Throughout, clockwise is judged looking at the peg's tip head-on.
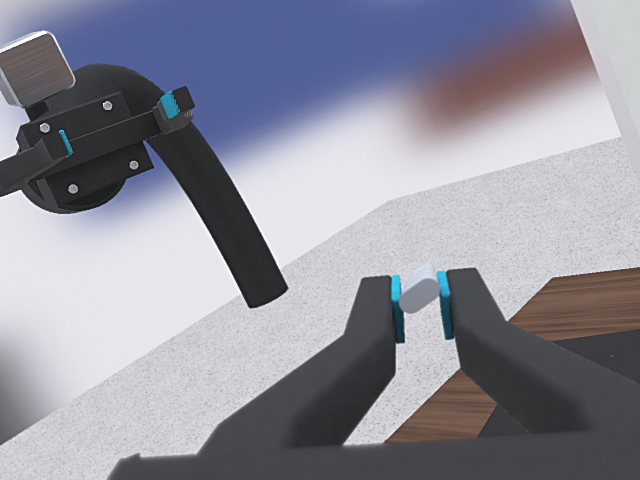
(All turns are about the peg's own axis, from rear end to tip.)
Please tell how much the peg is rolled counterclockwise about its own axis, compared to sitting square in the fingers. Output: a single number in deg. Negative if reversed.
-30
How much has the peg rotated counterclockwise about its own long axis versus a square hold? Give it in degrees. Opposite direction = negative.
-30
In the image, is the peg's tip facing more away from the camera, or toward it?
away
